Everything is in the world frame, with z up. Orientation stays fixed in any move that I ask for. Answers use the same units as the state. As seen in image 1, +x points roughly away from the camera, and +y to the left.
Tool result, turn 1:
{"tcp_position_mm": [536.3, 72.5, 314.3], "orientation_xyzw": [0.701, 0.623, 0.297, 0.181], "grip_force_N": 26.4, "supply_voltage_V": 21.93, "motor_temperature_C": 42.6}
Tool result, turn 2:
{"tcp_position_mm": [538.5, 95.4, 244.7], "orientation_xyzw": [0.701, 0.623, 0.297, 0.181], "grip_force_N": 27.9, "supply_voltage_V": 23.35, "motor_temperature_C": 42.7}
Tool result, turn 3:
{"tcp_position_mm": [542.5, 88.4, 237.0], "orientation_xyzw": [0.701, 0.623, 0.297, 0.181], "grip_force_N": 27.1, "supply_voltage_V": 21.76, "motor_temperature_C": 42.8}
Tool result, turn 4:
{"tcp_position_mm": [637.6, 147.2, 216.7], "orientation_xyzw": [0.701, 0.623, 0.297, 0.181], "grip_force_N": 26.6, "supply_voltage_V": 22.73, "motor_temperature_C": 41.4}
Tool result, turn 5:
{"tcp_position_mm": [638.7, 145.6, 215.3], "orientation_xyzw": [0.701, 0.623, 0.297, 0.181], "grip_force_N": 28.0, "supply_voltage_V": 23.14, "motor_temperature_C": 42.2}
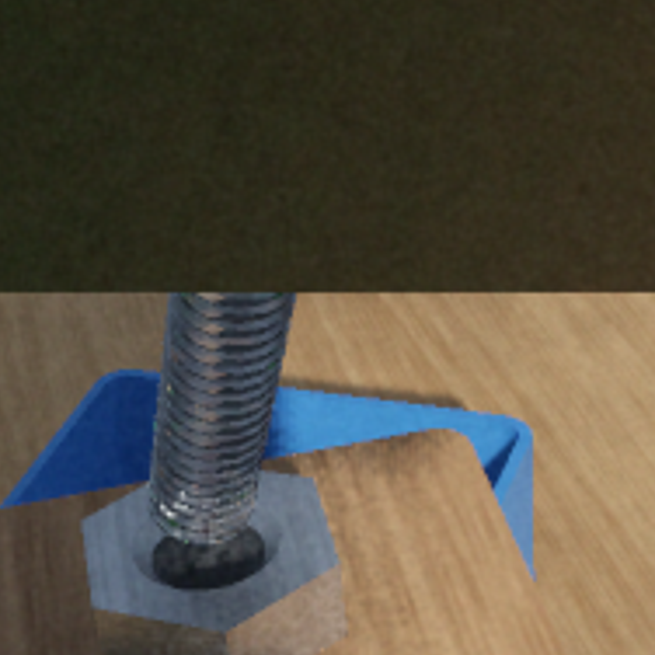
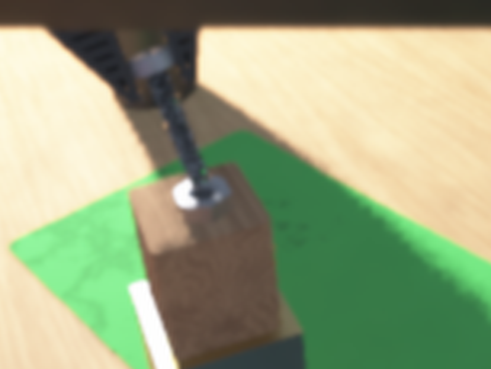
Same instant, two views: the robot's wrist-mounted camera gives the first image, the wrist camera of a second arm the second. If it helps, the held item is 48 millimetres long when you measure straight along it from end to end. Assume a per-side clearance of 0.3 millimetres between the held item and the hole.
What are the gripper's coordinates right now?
[638.7, 145.6, 215.3]
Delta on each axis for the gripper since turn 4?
[1.1, -1.6, -1.4]
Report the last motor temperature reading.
42.2 C
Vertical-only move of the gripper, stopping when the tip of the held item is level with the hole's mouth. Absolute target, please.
[638.7, 145.6, 211.9]
